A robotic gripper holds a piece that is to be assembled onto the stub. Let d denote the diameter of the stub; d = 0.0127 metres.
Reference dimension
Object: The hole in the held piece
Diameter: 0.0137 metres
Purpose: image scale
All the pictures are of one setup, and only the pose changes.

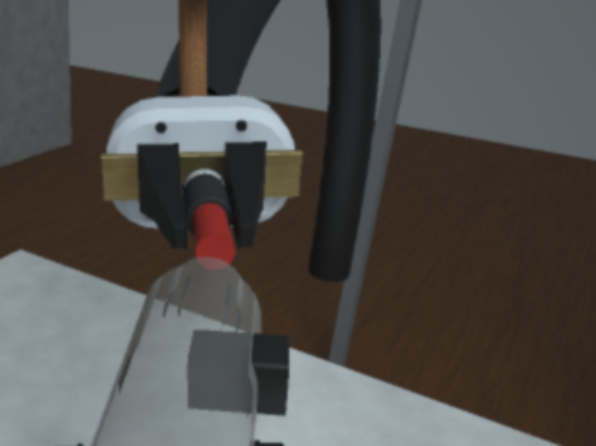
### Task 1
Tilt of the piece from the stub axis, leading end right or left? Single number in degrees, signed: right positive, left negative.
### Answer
9

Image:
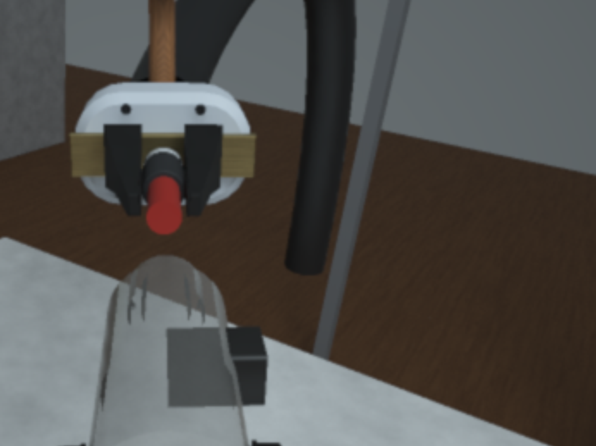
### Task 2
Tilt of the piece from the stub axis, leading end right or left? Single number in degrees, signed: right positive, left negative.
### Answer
0
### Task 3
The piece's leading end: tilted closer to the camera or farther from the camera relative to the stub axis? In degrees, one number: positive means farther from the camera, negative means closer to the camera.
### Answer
-1

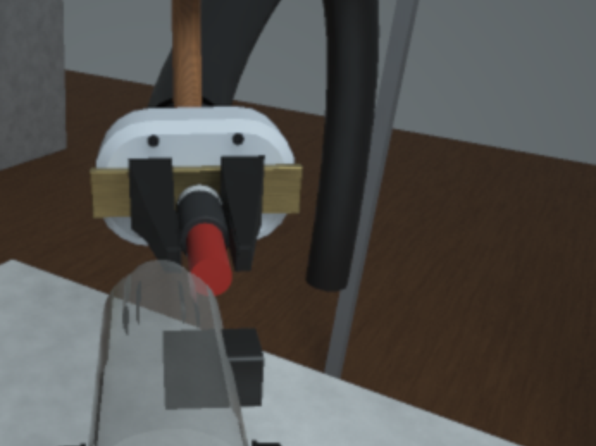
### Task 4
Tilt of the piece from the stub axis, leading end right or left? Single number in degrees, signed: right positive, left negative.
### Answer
-1
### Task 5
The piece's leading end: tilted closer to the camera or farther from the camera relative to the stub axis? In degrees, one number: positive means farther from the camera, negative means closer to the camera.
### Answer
0

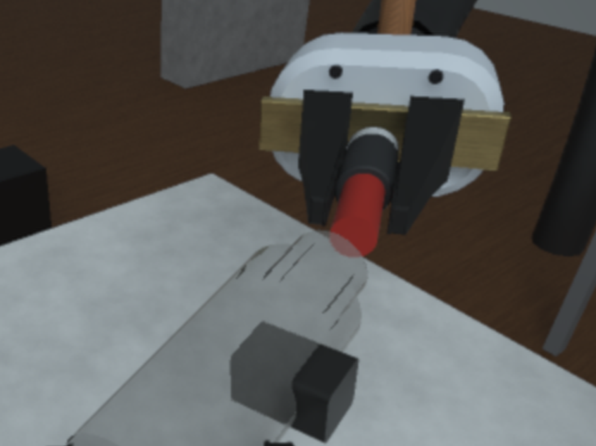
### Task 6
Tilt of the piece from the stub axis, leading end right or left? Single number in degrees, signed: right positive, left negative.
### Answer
17
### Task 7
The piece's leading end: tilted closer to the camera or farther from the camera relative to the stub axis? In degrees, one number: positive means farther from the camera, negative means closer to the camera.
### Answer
-8

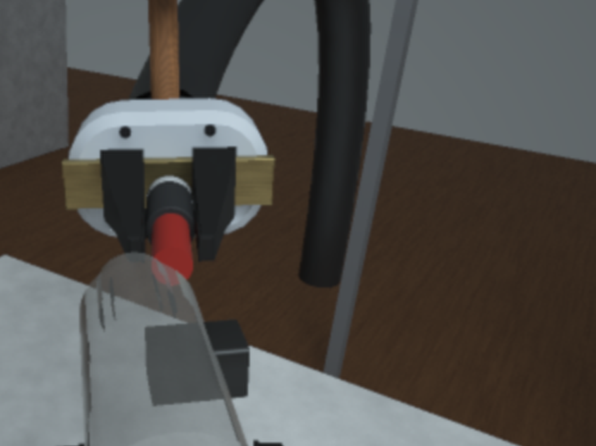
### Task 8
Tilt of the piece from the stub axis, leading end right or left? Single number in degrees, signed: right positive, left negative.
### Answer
-7
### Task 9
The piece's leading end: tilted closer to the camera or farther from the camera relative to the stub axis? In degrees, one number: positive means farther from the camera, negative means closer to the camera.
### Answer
-2
